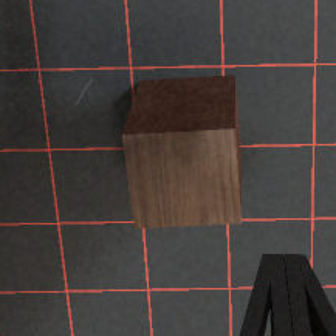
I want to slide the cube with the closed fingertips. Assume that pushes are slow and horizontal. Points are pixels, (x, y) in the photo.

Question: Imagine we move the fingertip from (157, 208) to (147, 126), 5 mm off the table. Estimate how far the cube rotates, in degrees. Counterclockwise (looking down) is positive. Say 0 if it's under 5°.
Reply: -28

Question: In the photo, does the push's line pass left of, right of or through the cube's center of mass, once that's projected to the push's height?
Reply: Left of it

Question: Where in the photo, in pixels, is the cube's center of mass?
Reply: (187, 147)

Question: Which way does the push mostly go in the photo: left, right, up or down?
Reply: up
